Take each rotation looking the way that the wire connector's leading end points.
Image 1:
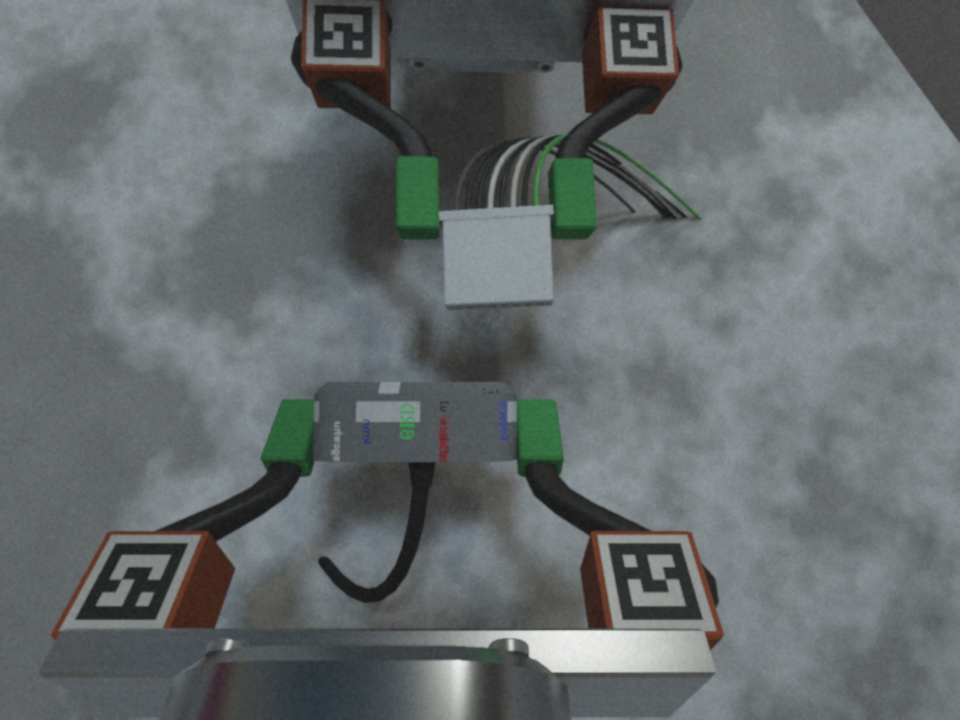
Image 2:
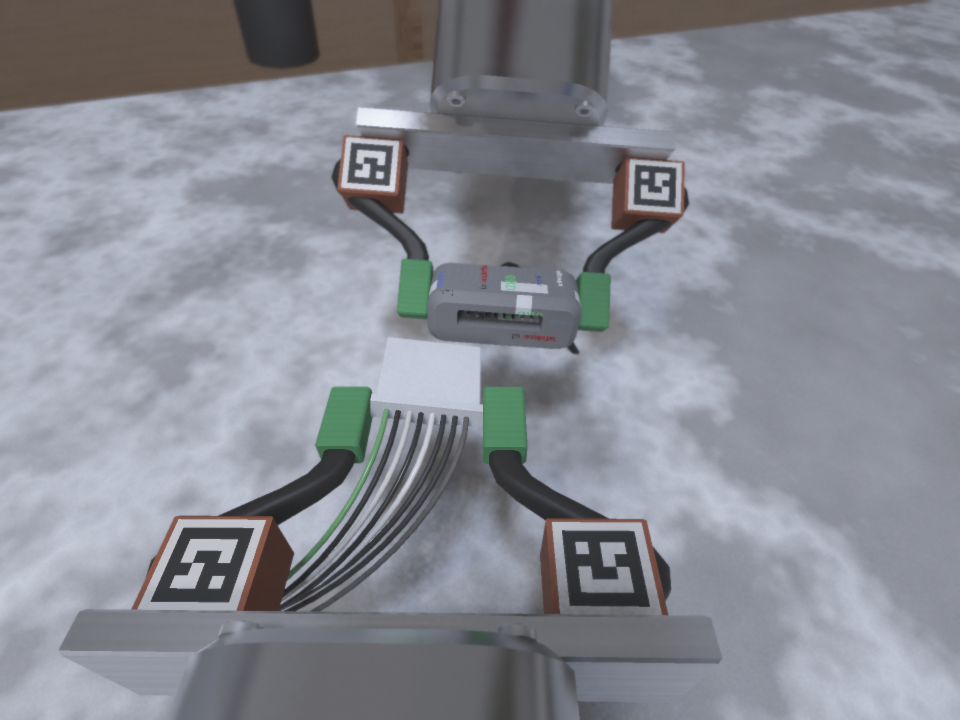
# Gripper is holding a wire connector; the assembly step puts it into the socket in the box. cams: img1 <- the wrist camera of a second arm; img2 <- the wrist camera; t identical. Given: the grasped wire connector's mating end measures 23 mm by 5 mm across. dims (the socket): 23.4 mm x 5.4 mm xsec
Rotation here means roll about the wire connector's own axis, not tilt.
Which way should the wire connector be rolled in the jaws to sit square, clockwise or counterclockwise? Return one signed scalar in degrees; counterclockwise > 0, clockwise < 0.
9
